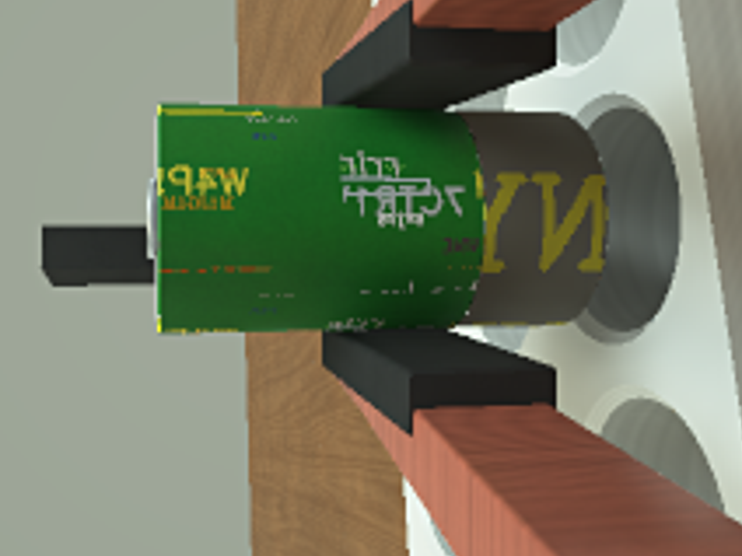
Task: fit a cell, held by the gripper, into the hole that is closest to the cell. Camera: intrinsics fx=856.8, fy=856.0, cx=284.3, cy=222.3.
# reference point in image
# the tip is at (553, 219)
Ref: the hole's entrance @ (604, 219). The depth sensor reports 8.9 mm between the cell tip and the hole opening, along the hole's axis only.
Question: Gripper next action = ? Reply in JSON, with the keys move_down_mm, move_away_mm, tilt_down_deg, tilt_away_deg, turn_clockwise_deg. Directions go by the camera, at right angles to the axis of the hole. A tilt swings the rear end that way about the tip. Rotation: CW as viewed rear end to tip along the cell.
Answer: {"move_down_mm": 0.0, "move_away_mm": 0.9, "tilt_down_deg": 0, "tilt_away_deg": 0, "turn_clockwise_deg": 0}
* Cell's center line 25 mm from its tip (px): (398, 218)
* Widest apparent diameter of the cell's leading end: 213 px
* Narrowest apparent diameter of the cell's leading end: 101 px
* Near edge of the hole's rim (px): (672, 219)
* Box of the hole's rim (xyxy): [552, 106, 671, 332]
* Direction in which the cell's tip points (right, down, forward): [0.99, 0.00, 0.16]
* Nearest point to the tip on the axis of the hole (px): (551, 219)
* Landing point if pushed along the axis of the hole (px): (607, 219)
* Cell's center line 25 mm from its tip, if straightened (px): (398, 218)
